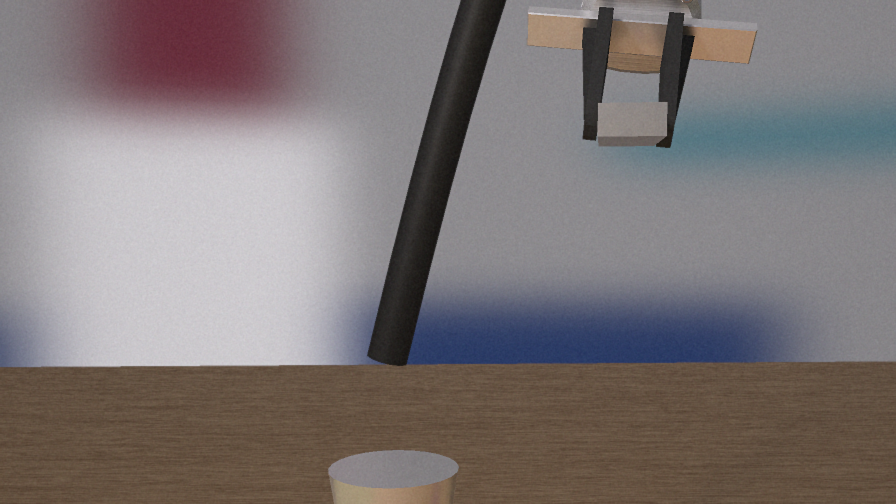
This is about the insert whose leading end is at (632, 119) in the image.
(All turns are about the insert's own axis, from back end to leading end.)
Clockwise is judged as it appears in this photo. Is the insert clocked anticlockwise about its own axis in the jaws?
yes

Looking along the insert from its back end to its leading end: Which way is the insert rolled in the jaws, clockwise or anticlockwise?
clockwise
